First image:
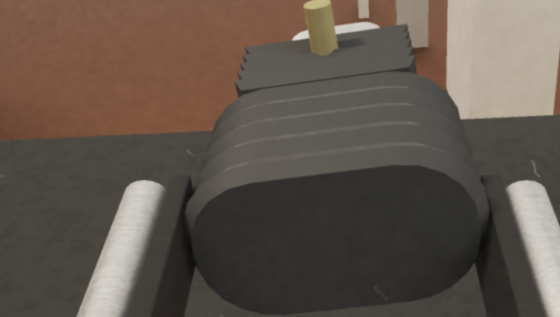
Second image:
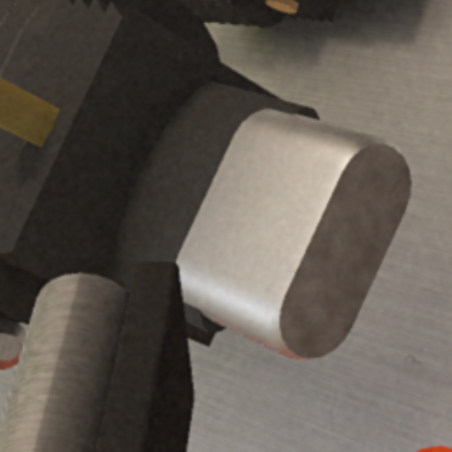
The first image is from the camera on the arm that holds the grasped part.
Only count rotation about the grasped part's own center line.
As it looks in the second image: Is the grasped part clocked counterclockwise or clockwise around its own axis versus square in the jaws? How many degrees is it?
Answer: Clockwise, 9°
